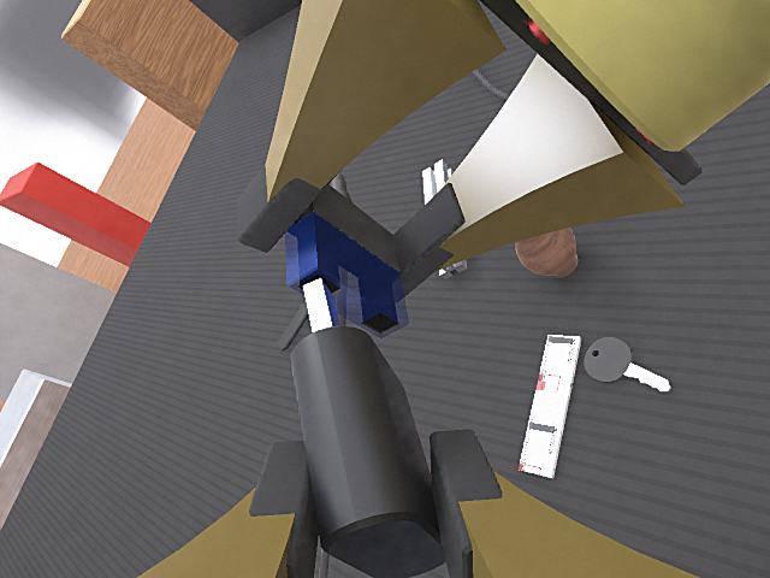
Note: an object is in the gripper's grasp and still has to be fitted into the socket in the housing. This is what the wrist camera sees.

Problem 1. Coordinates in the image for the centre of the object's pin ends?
(337, 316)
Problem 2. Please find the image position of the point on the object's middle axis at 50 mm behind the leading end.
(394, 547)
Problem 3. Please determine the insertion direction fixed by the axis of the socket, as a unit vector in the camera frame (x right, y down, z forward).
[-0.13, -0.80, 0.58]
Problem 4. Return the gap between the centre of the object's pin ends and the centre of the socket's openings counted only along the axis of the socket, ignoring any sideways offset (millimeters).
5.3 mm
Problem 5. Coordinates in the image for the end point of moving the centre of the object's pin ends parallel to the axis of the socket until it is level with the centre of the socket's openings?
(335, 297)
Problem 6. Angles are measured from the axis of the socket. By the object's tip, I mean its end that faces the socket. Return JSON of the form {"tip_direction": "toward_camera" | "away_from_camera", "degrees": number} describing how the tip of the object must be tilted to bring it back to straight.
{"tip_direction": "toward_camera", "degrees": 4}
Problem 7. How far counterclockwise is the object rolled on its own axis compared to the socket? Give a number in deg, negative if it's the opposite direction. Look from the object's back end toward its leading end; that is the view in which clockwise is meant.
-20
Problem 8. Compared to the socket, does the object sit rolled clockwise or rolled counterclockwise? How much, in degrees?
clockwise, 20°
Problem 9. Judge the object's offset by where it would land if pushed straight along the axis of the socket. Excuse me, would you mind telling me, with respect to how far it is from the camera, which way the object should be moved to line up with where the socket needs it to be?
Farther from the camera
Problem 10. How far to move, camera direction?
4.7 mm away from the camera.
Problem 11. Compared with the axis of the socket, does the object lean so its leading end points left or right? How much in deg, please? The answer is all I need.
left, 7°
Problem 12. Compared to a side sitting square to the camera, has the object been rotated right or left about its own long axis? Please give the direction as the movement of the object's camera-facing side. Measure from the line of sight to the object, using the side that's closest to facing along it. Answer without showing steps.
left
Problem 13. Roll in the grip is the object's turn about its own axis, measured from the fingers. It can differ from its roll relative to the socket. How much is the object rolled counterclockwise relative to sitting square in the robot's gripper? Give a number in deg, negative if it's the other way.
18
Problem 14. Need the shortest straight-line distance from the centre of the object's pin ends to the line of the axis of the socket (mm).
5.9 mm
